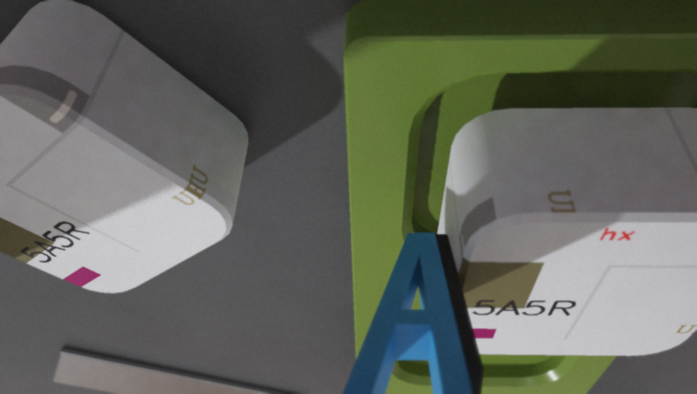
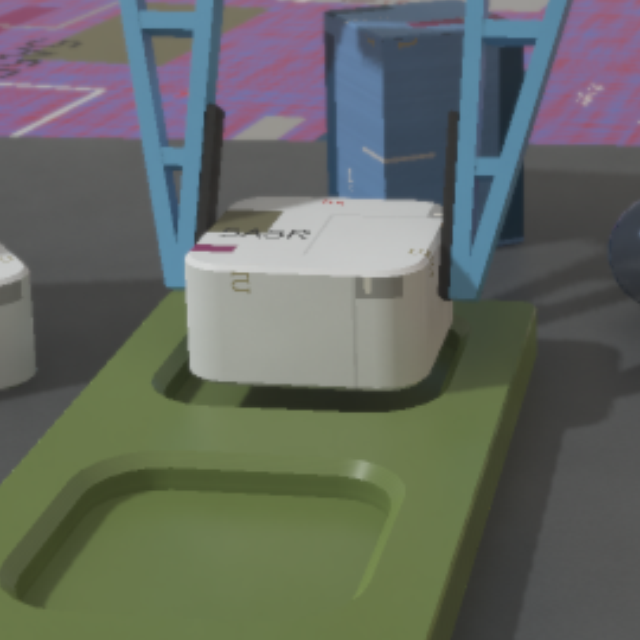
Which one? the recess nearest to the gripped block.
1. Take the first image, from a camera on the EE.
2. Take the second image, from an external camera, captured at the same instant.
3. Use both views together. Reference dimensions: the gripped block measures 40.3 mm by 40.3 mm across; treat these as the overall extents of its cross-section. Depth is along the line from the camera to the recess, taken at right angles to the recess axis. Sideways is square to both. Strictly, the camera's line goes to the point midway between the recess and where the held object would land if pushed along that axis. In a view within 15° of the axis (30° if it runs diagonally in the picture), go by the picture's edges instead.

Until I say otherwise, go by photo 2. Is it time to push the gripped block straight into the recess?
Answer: Yes. It's lined up and straight, so guide it straight in.
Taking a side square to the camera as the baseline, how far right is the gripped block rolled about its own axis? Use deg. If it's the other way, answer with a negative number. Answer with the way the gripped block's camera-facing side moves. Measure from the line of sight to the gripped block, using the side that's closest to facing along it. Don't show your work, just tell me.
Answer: -13.0
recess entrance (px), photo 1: (549, 186)
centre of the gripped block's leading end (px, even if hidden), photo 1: (560, 193)
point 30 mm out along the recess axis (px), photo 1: (593, 350)
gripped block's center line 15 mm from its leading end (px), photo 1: (581, 268)
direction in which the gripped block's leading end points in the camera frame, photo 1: [0.02, -0.77, 0.63]
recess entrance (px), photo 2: (317, 352)
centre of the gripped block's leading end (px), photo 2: (326, 345)
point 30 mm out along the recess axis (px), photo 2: (312, 186)
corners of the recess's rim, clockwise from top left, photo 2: (222, 302), (468, 312), (426, 410), (147, 398)
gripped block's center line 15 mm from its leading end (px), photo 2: (323, 262)
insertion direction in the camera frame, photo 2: [0.00, 0.96, 0.26]
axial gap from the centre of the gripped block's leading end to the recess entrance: 1.5 mm
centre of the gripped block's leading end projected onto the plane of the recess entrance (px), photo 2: (326, 353)
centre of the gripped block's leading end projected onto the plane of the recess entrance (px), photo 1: (559, 186)
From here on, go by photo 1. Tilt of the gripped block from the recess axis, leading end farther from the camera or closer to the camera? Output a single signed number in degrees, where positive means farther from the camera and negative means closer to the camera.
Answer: 0.0
